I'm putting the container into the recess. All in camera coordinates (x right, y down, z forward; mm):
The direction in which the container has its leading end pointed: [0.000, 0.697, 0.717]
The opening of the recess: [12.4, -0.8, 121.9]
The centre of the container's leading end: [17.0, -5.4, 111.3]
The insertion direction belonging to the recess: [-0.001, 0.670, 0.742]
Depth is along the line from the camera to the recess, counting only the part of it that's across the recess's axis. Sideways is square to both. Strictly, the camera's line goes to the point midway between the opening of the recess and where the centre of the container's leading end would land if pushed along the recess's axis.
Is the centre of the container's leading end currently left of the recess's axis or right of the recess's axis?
right
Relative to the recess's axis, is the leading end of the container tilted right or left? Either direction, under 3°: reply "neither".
neither
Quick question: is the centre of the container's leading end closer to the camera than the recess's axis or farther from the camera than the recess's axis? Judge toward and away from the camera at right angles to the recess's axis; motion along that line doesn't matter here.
closer
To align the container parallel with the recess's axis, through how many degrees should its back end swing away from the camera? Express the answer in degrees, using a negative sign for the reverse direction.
-2.1
